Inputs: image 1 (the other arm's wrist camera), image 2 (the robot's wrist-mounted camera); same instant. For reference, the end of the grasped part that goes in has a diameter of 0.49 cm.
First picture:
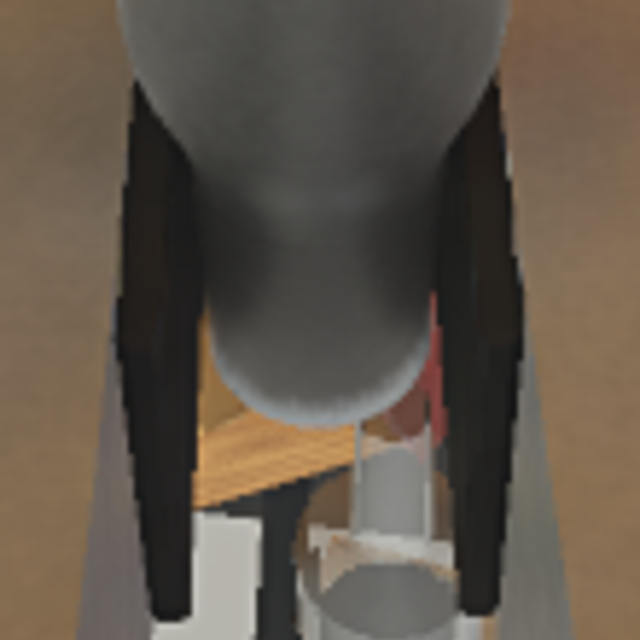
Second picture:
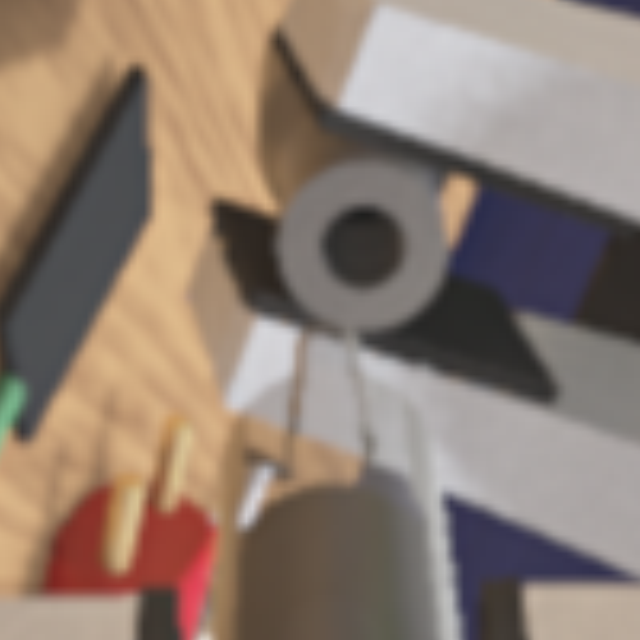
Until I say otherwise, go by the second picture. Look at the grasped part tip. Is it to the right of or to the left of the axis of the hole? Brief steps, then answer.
Tip at (327, 352), hole at (363, 247)
Gap along the axis ≈ 10.3 mm
Pushed straight in, it lands at (325, 296)
Its miss has a component of 40.9 px to the left
Scale that way ≈ 15.67 px/mm
Offset = 40.9 / 15.67 = 2.6 mm
So: left

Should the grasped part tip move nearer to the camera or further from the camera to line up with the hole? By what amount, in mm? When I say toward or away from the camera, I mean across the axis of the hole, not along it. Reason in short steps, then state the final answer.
The second picture: tip at (327, 352), hole at (363, 247)
The first picture: tip at (394, 408), hole at (319, 328)
Let g be the gap along the axis, d the offset away from the second picture's camera, and s the offset to the right in the second picture
s ≈ -2.6 mm
In the second picture it looks 5.9 mm out along the axis: 0.3 g + 0.95 d + 0.03 s = 5.9
In the first picture it looks 4.3 mm out along the axis: 0.51 g + 0.36 d + 0.78 s = 4.3
Solving: g = 10.3 mm, d = 3.1 mm
So: 3.1 mm nearer

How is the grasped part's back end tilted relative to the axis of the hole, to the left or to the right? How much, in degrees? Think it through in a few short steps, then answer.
Tip at (327, 352)
30 mm back along its center line: (331, 574)
If it were straight, that would be at (333, 567)
The difference has a component of 2.2 px to the left
At about 20.4 px/mm, that's 2.2 / 20.4 = 0.1 mm
Its back end leans asin(0.1 / 30) = 0° that way
So: 0°
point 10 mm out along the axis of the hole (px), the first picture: (321, 425)
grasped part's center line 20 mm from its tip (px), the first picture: (391, 565)
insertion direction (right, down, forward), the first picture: [0.00, -0.55, -0.84]
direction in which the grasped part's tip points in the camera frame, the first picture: [-0.01, -0.55, -0.84]
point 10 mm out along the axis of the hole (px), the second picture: (367, 299)
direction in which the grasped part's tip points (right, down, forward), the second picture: [-0.03, -0.57, 0.82]
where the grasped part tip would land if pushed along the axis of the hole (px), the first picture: (398, 306)

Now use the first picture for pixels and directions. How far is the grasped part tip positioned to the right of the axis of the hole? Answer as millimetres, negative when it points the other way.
+3.8
